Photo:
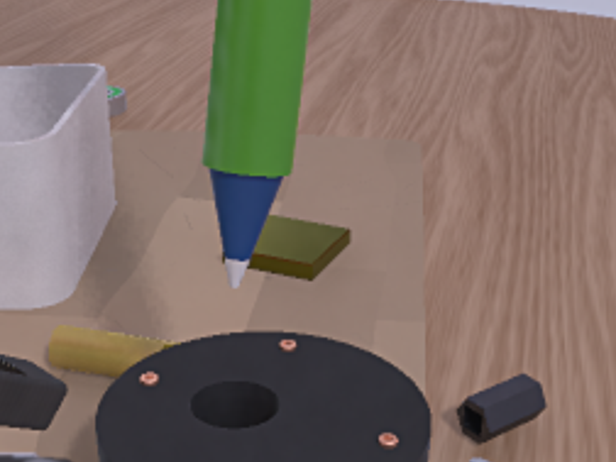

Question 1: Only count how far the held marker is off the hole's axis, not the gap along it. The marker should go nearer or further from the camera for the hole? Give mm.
Nearer, 2 mm.
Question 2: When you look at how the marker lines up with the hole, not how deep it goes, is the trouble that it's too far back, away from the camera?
Yes
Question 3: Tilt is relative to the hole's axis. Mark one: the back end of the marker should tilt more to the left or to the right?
left
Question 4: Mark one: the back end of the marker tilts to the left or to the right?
right
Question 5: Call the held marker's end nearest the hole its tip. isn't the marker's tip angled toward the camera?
yes
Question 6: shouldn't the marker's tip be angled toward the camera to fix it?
no
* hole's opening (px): (234,403)
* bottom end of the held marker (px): (233,286)
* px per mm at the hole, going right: 4.6
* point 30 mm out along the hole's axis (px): (232,278)
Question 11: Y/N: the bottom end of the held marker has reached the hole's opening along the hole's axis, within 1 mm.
no
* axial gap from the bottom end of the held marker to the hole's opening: 27 mm
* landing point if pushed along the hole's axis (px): (236,399)
